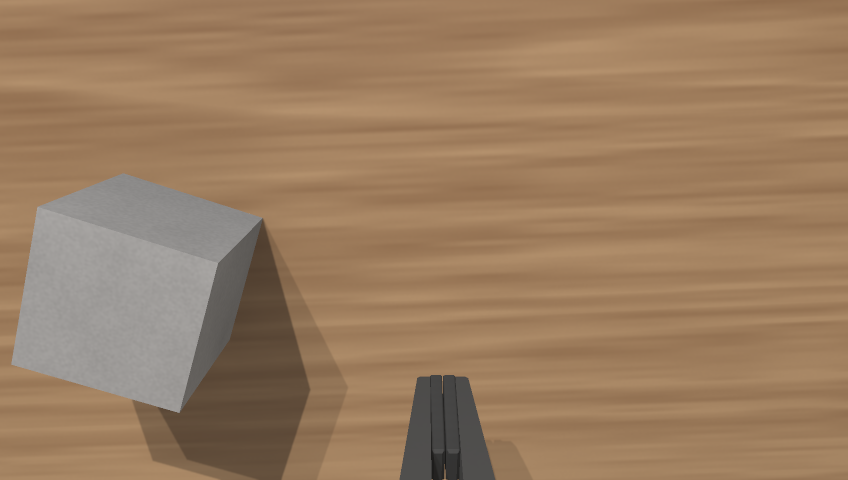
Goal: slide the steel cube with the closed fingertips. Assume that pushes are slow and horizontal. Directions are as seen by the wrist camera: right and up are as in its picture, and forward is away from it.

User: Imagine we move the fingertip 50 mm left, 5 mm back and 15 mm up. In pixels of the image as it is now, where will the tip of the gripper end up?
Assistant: (180, 312)

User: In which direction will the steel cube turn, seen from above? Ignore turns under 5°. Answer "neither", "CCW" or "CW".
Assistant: neither

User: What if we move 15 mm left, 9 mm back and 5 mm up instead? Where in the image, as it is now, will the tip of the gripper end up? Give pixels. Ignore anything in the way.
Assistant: (359, 375)

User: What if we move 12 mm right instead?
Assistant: (504, 387)

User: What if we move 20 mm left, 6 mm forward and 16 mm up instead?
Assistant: (343, 301)

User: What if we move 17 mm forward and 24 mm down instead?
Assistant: (440, 476)

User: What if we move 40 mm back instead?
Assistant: (451, 460)

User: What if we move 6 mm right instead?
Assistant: (472, 387)
